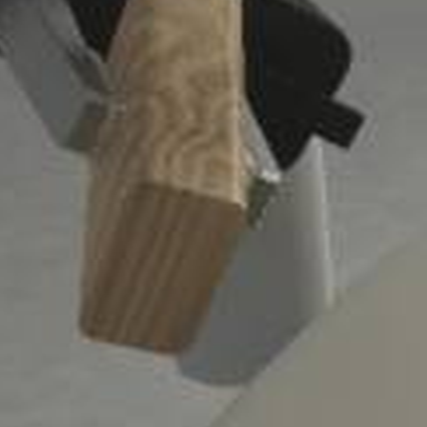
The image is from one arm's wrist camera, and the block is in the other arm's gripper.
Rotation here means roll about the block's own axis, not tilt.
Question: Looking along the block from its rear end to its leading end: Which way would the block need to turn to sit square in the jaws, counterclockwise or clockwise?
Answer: counterclockwise

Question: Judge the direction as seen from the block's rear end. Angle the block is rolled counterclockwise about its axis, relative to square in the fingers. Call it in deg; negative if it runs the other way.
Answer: -12

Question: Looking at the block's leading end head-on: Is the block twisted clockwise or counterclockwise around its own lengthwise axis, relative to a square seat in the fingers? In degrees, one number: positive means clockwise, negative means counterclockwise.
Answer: -12
